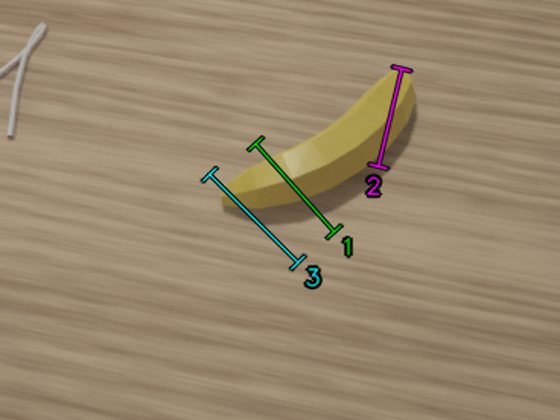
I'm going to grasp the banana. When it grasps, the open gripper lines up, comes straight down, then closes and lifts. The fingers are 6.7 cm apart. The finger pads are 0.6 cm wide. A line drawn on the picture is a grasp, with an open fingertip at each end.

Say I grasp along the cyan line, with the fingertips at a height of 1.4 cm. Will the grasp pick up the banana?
No
